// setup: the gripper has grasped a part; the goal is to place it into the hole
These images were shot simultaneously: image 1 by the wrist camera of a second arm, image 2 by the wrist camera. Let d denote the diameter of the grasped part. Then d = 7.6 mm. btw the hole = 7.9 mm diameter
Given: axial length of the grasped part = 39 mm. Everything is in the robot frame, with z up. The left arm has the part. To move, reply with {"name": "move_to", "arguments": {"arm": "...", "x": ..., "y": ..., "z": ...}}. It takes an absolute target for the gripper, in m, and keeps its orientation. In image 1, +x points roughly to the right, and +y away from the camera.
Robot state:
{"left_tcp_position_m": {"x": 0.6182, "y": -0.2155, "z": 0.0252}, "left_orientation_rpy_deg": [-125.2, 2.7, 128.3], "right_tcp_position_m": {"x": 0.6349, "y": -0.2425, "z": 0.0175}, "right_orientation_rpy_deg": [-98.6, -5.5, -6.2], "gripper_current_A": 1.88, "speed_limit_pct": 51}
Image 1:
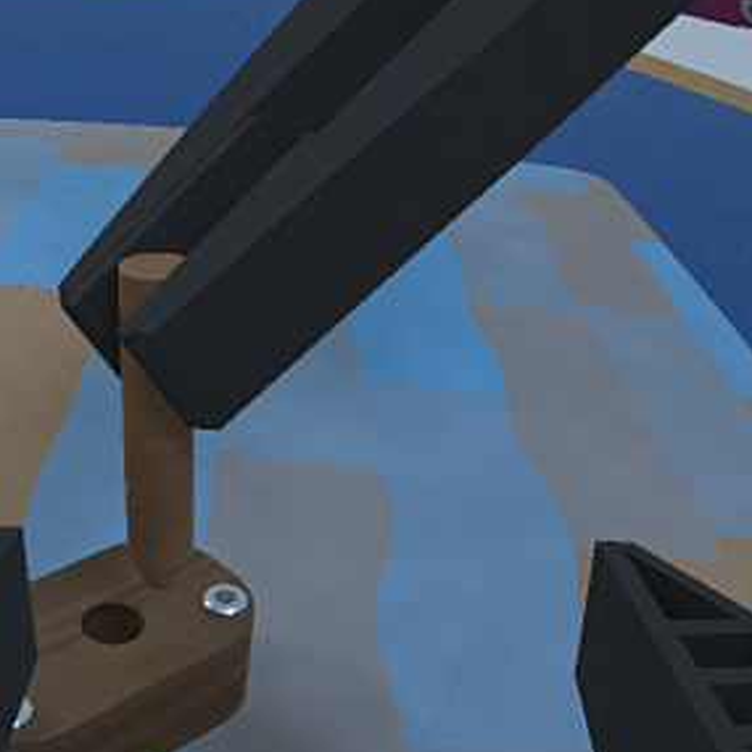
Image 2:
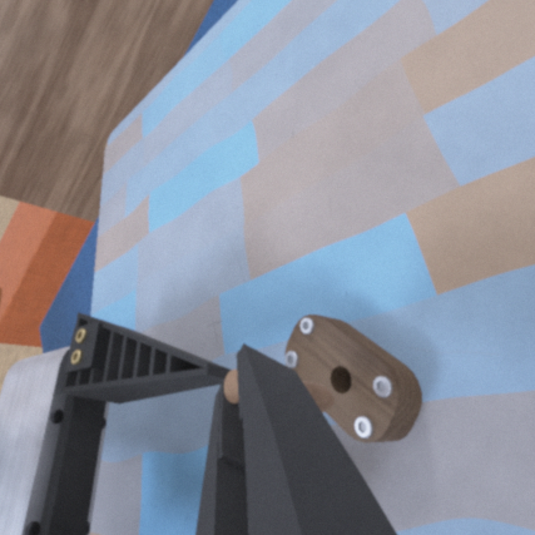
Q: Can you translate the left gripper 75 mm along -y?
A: {"name": "move_to", "arguments": {"arm": "left", "x": 0.6182, "y": -0.2905, "z": 0.0252}}
